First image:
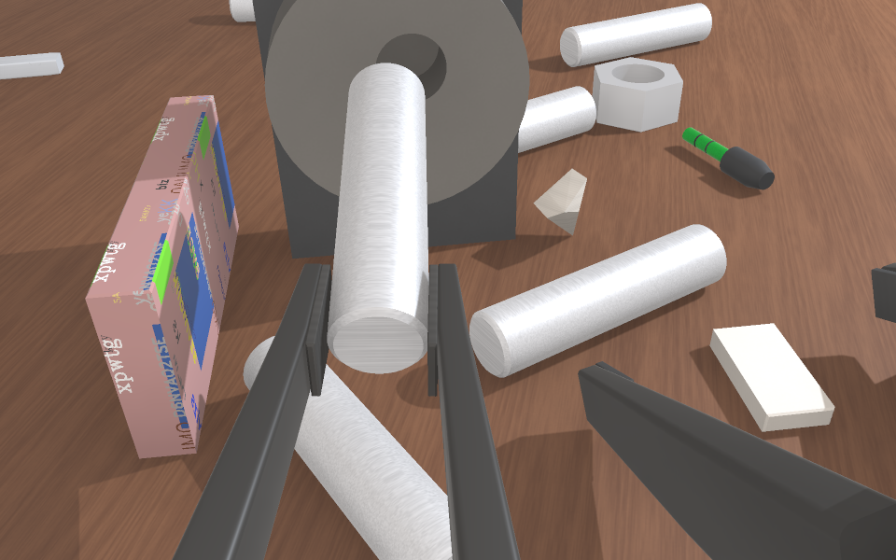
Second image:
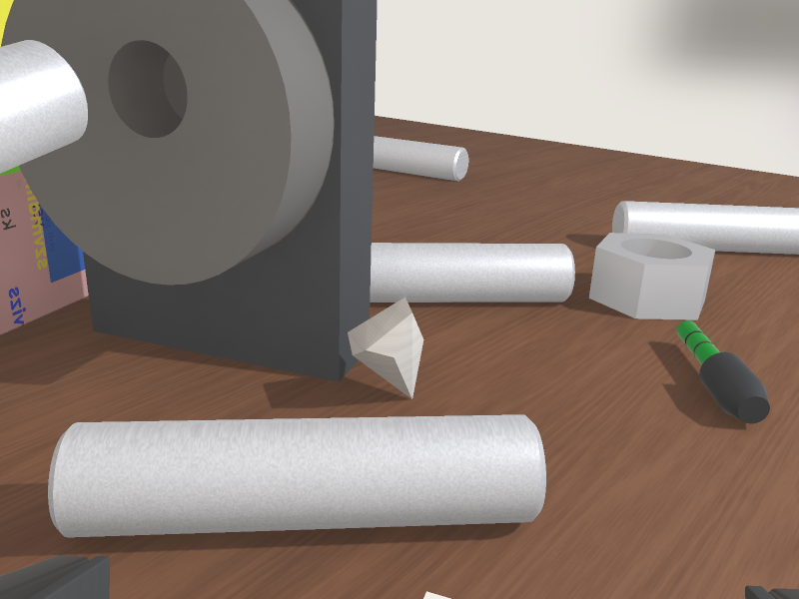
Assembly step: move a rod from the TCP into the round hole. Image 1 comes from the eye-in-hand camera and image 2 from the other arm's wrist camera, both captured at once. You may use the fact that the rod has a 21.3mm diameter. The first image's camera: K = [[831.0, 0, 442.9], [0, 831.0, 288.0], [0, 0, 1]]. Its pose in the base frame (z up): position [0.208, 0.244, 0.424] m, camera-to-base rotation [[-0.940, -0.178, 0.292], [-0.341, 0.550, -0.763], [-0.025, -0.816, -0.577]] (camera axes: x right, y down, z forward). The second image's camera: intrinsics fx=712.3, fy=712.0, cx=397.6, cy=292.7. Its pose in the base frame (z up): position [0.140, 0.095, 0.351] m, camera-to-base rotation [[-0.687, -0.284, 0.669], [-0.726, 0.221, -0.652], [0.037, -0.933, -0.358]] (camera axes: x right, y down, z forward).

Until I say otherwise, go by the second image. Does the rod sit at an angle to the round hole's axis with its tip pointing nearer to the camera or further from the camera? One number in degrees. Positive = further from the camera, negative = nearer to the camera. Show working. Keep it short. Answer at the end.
Tip at [52, 91]
10 mm back along its center line: [12, 105]
If it were straight, that would be at [13, 95]
The difference has a component of 4.9 px further from the camera
At about 3.84 px/mm, that's 4.9 / 3.84 = 1.3 mm
Its back end leans asin(1.3 / 10) = 7° that way, so its tip points nearer to the camera
Answer: -7

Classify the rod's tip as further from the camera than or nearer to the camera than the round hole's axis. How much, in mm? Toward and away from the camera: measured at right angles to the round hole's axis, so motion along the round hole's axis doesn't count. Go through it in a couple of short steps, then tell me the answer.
The second image: tip at [52, 91], round hole at [147, 90]
The first image: tip at [387, 93], round hole at [411, 69]
Let g be the gap along the axis, d the offset away from the second image's camera, and s the offset downward in the second image
s ≈ -1.8 mm
In the second image it looks 18.5 mm out along the axis: 0.62 g + 0.78 d + 0.01 s = 18.5
In the first image it looks -8.3 mm across the axis (right is positive): -1.0 d - 0.05 s = -8.3
Solving: g = 19.3 mm, d = 8.4 mm
Answer: 8.4 mm further

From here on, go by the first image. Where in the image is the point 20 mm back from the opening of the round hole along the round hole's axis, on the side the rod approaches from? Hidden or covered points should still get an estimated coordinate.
[417, 94]

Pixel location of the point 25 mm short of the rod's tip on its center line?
[385, 148]

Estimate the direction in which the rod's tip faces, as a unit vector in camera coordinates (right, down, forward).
[-0.03, -0.73, 0.68]

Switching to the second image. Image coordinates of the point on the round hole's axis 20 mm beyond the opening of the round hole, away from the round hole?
[83, 97]

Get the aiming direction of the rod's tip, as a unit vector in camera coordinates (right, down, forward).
[0.43, -0.49, 0.76]

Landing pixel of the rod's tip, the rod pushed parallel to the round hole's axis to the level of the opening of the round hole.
[115, 85]

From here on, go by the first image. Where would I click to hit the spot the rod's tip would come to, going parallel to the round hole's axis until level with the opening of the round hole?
[382, 69]

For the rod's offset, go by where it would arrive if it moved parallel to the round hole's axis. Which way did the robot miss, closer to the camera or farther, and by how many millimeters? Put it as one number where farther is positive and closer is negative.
-1.9 mm
